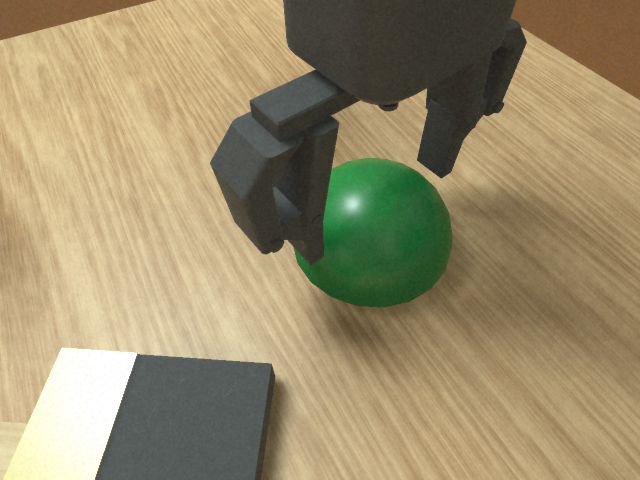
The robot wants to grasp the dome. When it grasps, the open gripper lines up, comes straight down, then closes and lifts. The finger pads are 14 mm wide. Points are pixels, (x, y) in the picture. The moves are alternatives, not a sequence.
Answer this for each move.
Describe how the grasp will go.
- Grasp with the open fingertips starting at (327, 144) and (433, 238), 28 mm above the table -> It slips out of the fingers as they lift.
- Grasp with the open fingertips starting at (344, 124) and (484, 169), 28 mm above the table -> The fingers miss it, and close on air.
